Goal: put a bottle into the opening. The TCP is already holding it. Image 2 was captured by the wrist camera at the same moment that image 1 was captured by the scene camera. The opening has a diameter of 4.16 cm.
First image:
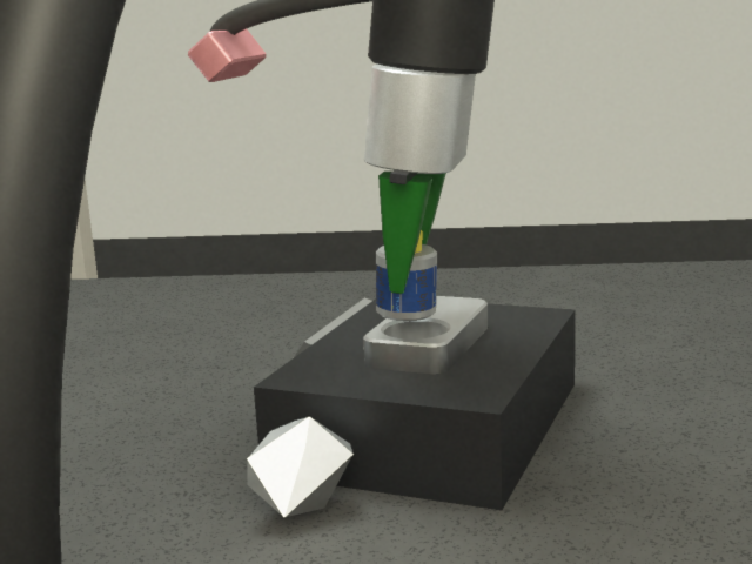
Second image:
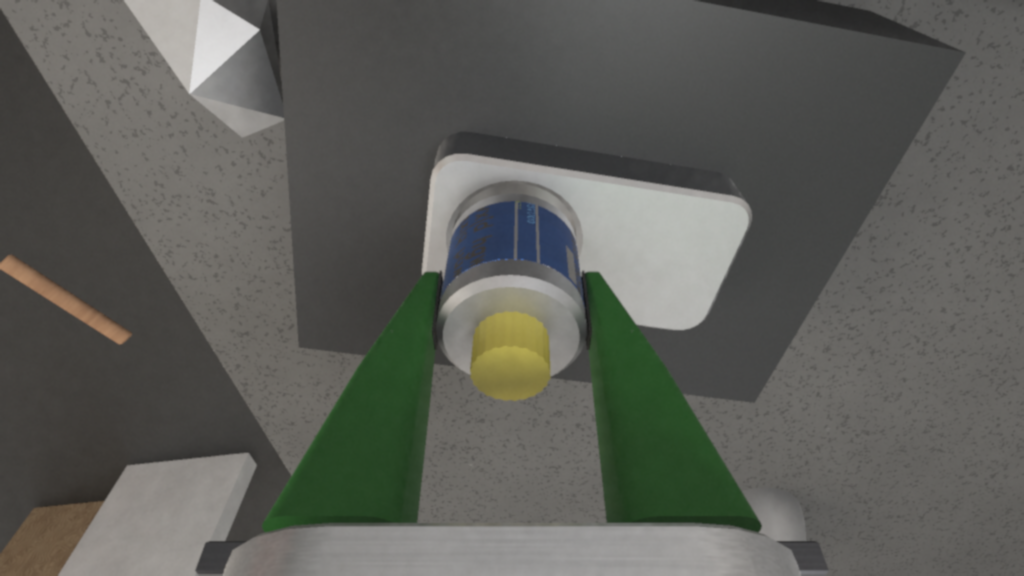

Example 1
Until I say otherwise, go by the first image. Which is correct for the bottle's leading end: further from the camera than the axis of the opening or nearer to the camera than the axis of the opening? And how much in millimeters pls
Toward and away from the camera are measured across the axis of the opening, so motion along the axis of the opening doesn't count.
0.8 mm further
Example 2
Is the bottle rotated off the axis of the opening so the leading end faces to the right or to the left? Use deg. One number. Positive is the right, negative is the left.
-3
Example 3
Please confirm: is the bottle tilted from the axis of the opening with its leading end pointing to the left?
yes
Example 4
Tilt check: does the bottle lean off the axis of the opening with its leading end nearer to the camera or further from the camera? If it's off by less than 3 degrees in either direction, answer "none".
none
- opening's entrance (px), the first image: (415, 327)
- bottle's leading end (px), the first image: (405, 312)
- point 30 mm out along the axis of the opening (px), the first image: (414, 283)
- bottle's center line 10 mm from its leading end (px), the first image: (406, 297)
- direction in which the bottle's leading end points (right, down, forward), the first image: [0.00, 0.96, 0.29]
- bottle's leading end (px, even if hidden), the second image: (513, 244)
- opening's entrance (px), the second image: (514, 243)
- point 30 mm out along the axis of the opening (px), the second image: (514, 297)
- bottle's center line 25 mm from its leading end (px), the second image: (512, 296)
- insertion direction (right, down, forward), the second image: [0.00, -0.59, 0.80]
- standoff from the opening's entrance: 10.6 mm
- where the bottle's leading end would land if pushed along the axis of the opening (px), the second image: (513, 227)
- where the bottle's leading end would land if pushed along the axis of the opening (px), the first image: (406, 327)
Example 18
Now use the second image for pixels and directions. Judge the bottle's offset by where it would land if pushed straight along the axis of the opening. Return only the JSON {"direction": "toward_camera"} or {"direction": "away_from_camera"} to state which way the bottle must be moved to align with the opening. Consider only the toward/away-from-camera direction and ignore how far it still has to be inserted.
{"direction": "away_from_camera"}
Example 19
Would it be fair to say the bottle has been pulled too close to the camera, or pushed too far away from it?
pulled
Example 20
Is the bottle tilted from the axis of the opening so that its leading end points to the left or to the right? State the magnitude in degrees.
1 degree right
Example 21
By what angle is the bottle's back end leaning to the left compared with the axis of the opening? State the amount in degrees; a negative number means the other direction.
1
